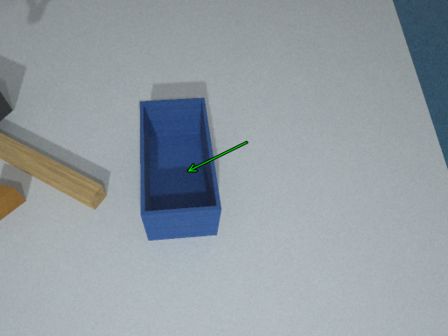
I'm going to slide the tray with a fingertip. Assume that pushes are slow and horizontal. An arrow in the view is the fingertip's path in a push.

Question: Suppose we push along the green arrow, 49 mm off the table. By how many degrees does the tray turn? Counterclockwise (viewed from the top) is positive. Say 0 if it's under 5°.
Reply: -25
